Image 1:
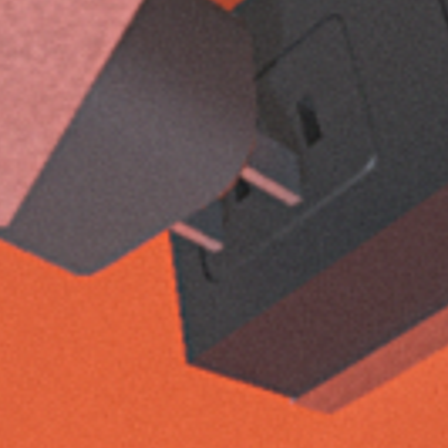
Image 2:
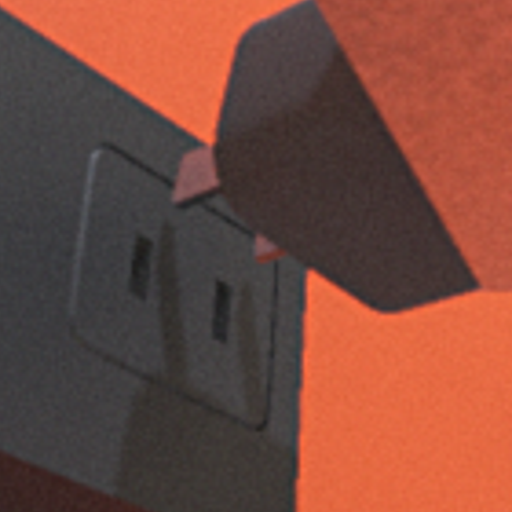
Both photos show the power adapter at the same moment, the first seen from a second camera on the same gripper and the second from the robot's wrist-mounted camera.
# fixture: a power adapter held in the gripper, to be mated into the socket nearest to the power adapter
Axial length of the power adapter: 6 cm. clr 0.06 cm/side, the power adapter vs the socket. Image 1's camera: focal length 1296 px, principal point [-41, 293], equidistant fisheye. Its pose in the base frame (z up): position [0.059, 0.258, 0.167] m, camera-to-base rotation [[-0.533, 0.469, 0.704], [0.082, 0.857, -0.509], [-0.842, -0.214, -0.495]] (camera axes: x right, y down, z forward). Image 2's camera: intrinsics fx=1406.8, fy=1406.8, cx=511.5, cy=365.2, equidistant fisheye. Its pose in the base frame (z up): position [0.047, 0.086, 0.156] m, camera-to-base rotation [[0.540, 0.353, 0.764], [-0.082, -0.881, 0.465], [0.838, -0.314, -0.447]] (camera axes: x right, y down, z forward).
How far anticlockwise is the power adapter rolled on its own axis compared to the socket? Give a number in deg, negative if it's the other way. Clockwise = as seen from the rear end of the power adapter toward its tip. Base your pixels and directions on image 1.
-4
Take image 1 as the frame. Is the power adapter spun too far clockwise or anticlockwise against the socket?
clockwise
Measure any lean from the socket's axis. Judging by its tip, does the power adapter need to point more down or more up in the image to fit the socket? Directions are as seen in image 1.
up
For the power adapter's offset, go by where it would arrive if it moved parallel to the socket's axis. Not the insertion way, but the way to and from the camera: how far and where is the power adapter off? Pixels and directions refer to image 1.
6 mm too close to the camera
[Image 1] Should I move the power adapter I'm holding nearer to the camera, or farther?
I should move it farther.
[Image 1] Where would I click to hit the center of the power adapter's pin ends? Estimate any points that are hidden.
[258, 205]
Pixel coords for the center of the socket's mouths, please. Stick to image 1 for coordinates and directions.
[273, 148]
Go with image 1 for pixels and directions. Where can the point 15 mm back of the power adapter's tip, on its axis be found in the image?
[164, 152]
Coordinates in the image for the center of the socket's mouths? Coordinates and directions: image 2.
[182, 290]
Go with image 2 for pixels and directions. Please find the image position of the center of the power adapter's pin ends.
[220, 211]
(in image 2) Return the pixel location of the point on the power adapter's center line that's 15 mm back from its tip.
[318, 173]
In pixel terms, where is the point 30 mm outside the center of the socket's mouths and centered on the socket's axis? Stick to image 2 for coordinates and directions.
[402, 204]
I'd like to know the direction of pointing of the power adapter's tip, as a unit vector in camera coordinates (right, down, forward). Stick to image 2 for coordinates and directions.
[-0.81, 0.20, 0.55]
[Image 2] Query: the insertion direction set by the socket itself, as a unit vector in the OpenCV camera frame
[-0.84, 0.25, 0.48]
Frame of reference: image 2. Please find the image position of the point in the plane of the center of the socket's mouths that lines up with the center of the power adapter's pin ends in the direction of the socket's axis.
[197, 221]
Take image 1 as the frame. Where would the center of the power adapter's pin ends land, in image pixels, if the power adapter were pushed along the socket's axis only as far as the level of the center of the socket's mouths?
[279, 214]
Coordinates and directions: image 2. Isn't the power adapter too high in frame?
Yes
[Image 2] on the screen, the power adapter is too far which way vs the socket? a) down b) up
b
